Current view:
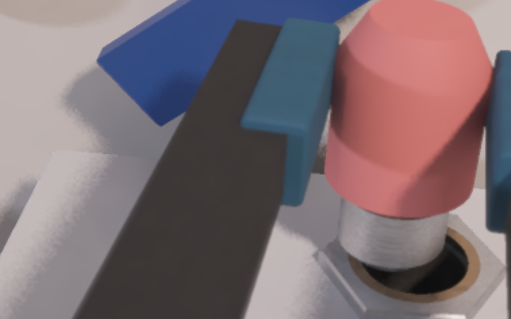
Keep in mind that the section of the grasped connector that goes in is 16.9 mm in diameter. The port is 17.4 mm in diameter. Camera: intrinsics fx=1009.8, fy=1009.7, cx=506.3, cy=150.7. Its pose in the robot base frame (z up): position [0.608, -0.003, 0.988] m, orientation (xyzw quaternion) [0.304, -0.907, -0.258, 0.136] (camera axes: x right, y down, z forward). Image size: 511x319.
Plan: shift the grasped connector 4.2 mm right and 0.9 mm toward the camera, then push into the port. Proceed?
Not yet. Swing the grasped connector's rear end 3° toward the camera, pivoting on its leading end. Then make that move, and guide it straight in.
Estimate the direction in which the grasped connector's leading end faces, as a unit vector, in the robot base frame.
[-0.47, 0.88, 0.05]
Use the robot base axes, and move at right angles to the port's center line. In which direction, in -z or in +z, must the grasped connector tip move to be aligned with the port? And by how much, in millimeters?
1.3 mm +z
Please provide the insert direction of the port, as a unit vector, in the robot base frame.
[-0.48, 0.88, 0.00]
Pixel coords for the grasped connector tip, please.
(389, 248)
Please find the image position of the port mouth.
(414, 258)
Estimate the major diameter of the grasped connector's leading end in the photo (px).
74
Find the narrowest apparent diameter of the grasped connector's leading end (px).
43
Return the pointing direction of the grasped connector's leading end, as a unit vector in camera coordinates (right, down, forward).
[-0.17, 0.85, 0.49]
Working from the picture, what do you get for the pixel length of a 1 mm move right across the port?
6.3
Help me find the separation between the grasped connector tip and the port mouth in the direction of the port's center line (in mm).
0.4
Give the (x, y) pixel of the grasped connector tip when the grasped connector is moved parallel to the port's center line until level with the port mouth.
(389, 250)
